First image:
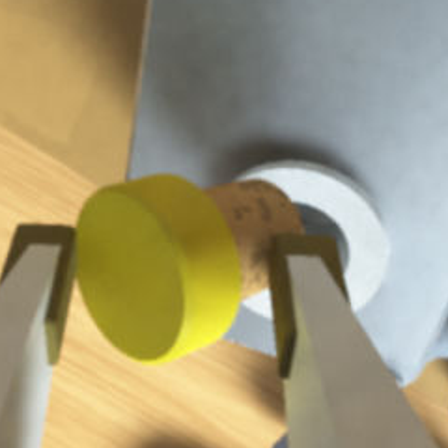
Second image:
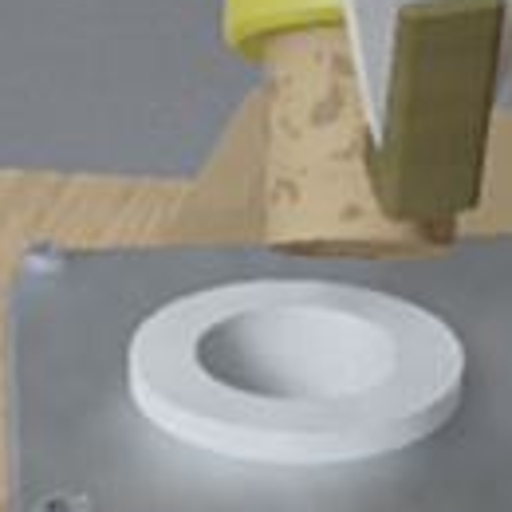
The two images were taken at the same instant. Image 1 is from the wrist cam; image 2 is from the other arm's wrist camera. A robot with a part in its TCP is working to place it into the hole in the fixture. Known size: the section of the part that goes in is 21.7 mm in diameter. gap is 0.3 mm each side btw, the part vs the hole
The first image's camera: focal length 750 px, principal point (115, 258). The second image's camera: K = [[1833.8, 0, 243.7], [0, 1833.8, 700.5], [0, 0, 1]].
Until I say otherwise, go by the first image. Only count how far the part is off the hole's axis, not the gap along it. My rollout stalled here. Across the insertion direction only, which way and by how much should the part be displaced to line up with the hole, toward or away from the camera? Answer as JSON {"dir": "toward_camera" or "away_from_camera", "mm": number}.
{"dir": "away_from_camera", "mm": 6.9}
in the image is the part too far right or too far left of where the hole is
too far left
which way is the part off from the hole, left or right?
left
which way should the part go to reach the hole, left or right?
right
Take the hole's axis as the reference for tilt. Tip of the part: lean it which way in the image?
Left
